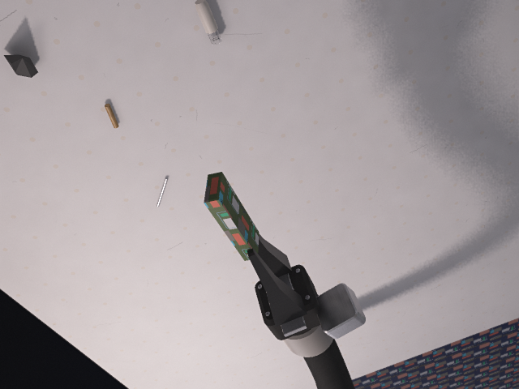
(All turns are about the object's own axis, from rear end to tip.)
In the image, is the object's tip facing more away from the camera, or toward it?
toward
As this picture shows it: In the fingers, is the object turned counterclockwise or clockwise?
clockwise
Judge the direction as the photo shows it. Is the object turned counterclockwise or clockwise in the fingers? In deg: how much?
17 deg clockwise
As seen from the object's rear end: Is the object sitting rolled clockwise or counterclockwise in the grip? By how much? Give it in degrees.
17 deg counterclockwise
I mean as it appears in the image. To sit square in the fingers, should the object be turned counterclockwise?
yes
